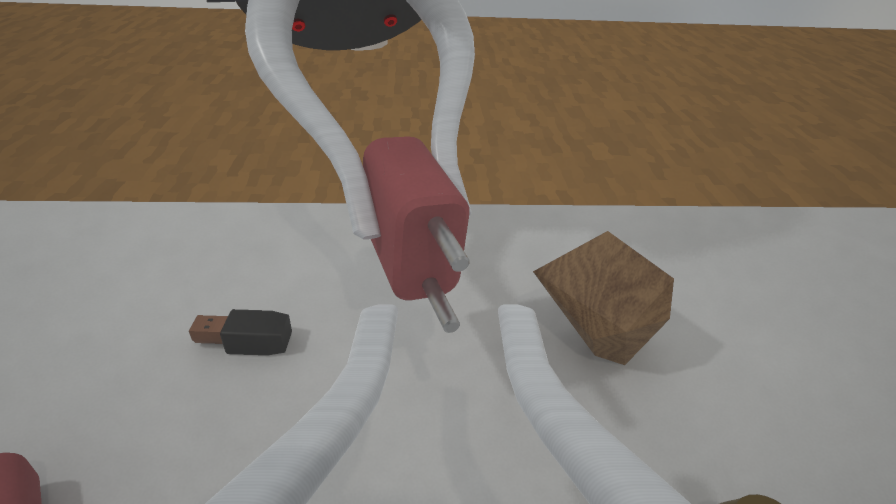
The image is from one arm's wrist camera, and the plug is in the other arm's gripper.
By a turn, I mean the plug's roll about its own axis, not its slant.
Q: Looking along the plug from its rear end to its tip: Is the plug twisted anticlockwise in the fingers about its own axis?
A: yes
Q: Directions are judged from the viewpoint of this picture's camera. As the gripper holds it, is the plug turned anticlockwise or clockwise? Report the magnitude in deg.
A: clockwise, 4.1 deg
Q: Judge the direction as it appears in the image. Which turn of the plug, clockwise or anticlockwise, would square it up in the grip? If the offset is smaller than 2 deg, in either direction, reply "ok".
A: anticlockwise
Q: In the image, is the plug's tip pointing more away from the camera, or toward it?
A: toward
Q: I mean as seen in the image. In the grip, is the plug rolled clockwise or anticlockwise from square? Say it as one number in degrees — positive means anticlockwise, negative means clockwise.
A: -4.1
